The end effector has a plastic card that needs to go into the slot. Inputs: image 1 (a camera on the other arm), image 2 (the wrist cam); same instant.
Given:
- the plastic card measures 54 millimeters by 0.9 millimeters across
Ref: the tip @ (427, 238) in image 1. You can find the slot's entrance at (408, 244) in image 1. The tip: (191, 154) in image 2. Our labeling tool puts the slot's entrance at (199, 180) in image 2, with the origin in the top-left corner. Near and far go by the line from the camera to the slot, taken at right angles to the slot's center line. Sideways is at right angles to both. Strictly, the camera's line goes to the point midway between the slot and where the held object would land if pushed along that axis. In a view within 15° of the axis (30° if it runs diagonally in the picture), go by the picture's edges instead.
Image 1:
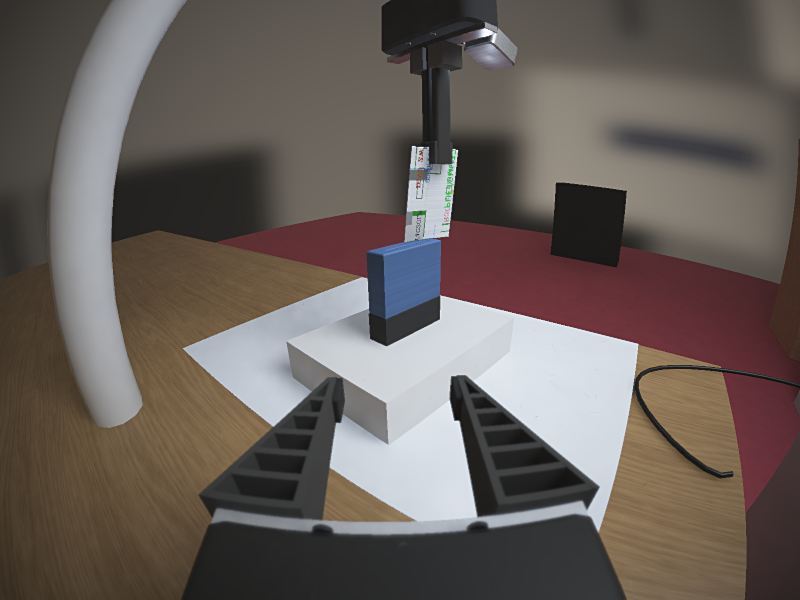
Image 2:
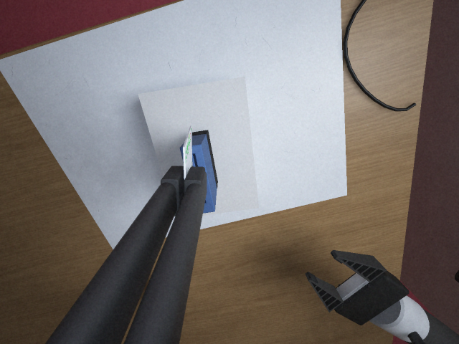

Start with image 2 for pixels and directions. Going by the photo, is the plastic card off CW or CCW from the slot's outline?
It's off 11° CW.

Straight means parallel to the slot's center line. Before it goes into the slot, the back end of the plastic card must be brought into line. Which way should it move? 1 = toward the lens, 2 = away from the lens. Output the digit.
2

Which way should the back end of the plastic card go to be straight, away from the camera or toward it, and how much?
Away from the camera, 4 degrees.

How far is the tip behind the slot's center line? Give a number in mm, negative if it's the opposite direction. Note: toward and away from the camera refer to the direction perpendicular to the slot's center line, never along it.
-23

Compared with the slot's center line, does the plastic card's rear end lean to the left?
No

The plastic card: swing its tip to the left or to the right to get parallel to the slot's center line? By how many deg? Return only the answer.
Right, 6°
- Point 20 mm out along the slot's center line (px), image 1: (408, 222)
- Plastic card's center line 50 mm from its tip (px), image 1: (432, 187)
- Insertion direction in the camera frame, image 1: [0.01, 0.93, 0.37]
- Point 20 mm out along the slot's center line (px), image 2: (196, 188)
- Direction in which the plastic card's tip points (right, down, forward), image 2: [-0.15, -0.35, 0.93]
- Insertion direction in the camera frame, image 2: [-0.03, -0.37, 0.93]
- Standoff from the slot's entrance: 1 mm
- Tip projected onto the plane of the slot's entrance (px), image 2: (191, 154)
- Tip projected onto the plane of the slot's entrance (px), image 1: (427, 239)

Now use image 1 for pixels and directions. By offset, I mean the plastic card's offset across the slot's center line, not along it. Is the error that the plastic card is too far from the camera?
Yes

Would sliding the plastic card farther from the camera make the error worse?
Yes
